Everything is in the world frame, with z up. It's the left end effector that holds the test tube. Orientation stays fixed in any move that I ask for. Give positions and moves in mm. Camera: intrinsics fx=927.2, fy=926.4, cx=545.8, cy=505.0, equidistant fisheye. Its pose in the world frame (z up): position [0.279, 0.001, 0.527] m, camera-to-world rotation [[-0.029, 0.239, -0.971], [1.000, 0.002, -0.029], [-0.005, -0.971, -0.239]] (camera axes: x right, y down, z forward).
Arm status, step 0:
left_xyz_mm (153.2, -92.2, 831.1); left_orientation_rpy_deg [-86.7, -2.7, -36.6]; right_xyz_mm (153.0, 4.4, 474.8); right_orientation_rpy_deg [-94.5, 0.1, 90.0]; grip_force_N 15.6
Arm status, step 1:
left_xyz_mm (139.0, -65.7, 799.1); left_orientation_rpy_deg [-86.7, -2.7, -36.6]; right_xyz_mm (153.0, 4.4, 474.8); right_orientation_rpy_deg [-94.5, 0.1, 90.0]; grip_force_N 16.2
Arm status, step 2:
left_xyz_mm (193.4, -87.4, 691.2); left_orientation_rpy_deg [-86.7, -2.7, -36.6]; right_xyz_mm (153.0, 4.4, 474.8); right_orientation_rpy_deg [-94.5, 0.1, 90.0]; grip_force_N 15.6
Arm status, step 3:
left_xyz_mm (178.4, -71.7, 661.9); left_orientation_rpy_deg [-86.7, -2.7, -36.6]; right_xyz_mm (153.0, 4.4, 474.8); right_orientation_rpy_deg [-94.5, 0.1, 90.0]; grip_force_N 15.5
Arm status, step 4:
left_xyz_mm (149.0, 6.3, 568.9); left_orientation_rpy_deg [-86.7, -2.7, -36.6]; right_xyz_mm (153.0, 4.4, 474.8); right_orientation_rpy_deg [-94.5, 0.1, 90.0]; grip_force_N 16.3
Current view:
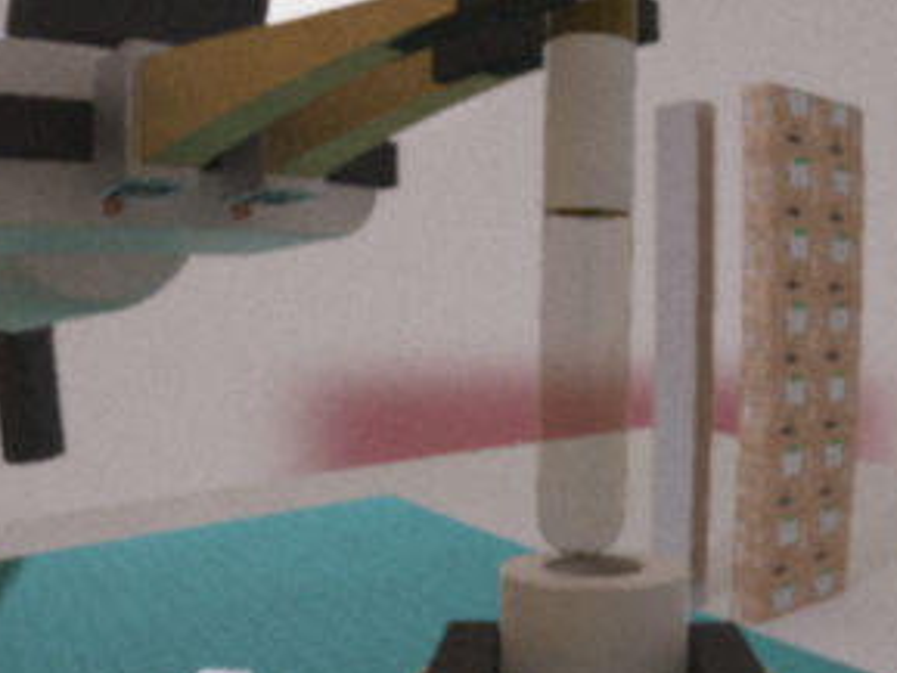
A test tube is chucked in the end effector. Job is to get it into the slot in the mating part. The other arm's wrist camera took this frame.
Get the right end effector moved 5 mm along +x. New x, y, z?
(158.0, 4.4, 474.8)

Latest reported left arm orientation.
[-86.7, -2.7, -36.6]
